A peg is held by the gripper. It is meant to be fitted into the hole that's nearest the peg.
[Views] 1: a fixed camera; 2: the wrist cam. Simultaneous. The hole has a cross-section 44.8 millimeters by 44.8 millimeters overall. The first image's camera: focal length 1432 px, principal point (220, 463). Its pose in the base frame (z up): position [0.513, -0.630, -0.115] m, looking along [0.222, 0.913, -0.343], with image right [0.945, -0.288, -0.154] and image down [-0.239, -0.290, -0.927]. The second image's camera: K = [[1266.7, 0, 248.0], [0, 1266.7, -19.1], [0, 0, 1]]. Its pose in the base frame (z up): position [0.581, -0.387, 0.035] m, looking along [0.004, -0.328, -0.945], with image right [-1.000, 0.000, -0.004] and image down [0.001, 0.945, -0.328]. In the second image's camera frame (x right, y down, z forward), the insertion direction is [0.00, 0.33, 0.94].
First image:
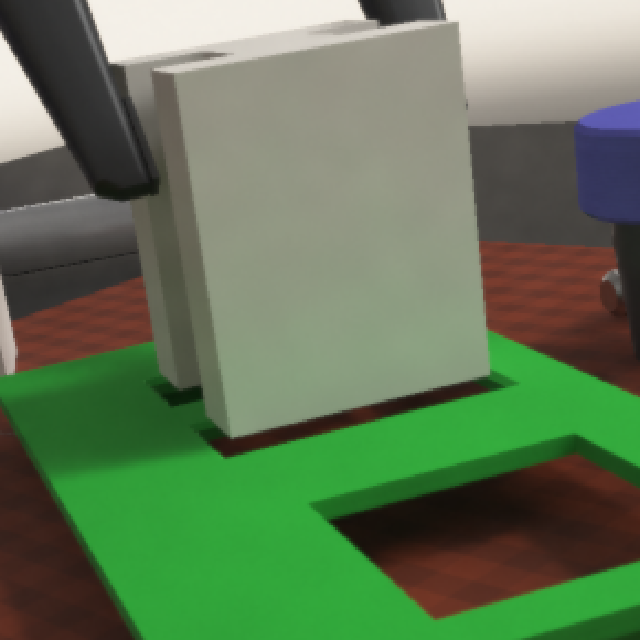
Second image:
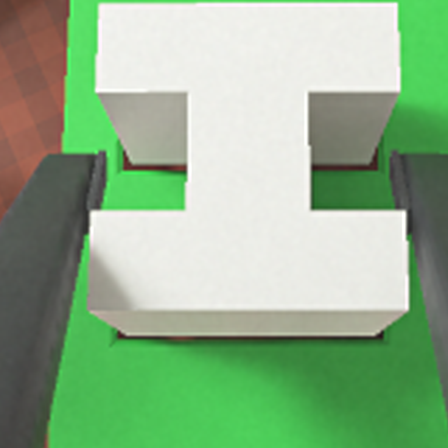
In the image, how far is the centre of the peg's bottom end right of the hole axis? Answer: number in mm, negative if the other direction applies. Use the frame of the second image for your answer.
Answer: 0.1

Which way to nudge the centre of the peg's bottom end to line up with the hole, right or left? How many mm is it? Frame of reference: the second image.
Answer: left, 0.1 mm

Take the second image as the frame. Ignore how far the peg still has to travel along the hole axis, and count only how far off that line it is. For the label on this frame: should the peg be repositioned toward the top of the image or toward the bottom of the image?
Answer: Top

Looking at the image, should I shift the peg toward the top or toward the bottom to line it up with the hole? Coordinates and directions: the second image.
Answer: Shift it toward the top of the image.

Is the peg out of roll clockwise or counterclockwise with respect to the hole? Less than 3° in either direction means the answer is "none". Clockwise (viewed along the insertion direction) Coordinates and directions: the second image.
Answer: none
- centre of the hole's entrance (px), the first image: (318, 382)
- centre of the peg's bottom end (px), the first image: (314, 373)
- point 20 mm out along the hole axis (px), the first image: (301, 259)
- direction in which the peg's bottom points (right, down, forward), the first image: [0.15, 0.93, 0.34]
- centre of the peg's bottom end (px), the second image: (250, 210)
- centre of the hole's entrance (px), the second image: (250, 205)
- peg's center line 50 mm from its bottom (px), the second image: (248, 152)
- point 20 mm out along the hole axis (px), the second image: (249, 184)
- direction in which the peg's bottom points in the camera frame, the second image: [0.01, 0.33, 0.94]
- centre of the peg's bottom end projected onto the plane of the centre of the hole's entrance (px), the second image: (250, 211)
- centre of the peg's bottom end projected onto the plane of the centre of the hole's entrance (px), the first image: (315, 380)
